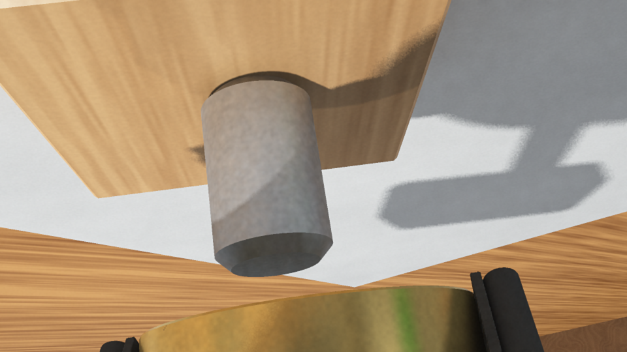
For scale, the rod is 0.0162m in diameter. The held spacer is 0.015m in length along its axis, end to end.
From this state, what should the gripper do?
Swing the held spacer's rear end 2.4° toward the camera, pivoting on its leading end. Shift the held spacer 3 mm left. Then guide it straight on.

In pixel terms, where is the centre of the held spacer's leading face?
x=308, y=319

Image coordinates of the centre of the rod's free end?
x=276, y=265

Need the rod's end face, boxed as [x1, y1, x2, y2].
[231, 252, 320, 277]

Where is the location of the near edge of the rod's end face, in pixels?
x=273, y=254

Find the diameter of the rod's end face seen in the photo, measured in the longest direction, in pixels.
90

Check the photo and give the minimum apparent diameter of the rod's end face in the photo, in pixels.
22

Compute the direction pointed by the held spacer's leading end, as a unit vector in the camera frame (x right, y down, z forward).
[-0.13, -0.94, 0.32]

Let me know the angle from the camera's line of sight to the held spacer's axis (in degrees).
83.4

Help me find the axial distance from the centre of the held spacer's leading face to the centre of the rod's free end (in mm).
8

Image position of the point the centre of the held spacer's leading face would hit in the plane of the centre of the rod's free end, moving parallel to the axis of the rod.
x=300, y=260
